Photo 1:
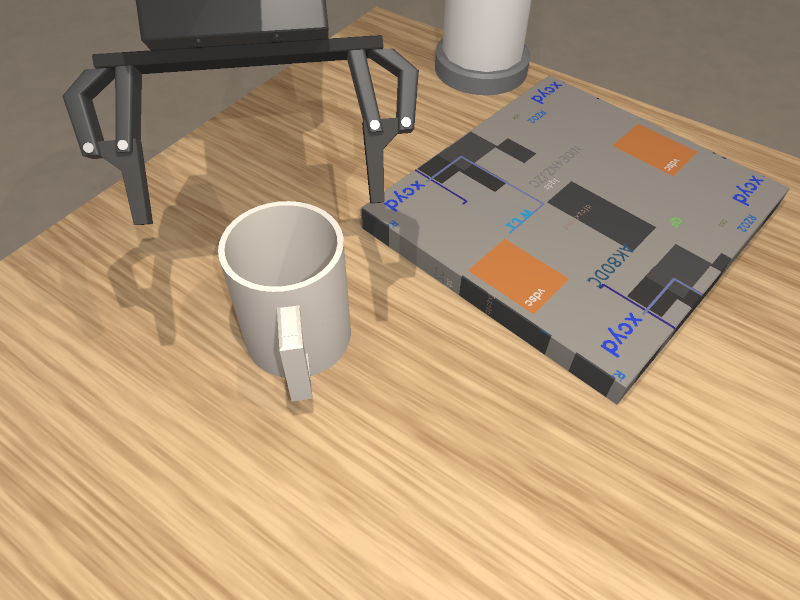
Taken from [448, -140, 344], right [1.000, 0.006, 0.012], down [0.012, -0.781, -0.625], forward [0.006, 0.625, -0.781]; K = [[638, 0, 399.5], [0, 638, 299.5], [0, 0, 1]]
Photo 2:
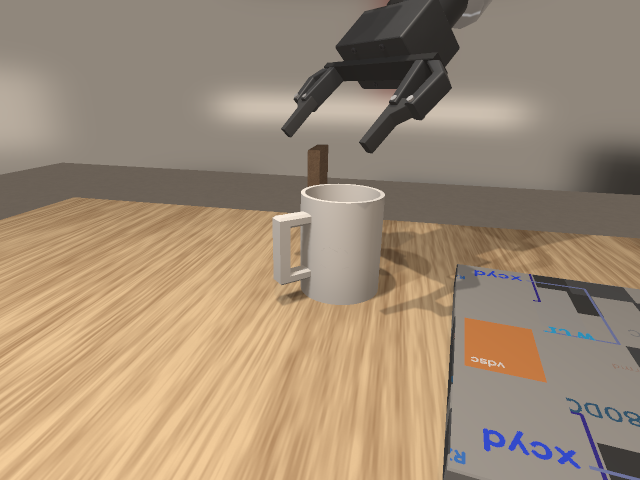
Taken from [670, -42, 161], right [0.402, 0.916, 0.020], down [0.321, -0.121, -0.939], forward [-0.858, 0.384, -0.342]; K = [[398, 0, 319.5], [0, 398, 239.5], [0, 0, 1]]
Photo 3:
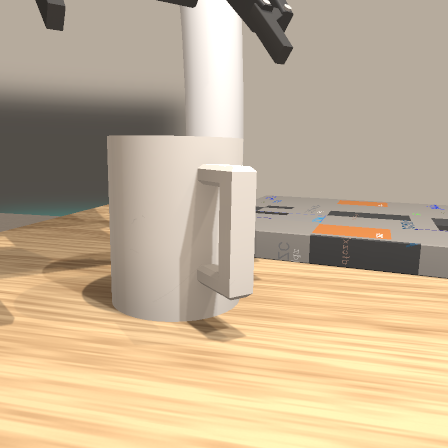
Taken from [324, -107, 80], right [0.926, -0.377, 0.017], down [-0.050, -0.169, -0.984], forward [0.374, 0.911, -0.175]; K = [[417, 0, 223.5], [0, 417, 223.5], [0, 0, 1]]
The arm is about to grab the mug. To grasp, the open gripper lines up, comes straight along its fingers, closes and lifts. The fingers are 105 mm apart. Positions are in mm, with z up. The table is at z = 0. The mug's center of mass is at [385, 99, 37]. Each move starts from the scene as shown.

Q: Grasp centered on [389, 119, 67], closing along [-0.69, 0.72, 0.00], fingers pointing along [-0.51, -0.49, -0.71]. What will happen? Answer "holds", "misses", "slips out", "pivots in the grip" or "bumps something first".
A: holds

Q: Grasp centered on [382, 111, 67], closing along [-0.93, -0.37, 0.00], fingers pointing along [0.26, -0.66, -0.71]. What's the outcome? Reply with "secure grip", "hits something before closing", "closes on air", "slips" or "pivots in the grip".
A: secure grip

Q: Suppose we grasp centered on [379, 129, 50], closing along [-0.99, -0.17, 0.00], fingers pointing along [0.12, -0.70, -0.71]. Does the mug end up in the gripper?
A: No.

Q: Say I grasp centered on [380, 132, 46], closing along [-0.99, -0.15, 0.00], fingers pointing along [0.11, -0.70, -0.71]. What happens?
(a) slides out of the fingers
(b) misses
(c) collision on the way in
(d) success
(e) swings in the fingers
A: a

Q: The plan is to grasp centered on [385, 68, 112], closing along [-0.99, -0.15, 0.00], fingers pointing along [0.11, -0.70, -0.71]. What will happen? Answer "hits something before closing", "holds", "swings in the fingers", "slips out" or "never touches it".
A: never touches it

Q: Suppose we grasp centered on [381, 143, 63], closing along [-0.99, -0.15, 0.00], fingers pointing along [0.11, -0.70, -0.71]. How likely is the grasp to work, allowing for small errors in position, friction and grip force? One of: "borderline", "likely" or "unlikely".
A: unlikely

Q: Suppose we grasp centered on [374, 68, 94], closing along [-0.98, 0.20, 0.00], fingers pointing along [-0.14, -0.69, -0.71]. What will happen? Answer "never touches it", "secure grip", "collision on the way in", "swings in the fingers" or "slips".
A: never touches it

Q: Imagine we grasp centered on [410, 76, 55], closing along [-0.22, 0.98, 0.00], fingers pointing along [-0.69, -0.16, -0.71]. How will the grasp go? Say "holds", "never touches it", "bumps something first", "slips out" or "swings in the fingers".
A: bumps something first

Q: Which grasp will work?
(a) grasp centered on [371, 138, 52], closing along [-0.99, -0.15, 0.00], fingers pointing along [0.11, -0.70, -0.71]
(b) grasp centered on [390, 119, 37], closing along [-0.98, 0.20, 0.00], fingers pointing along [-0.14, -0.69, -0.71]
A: (b)
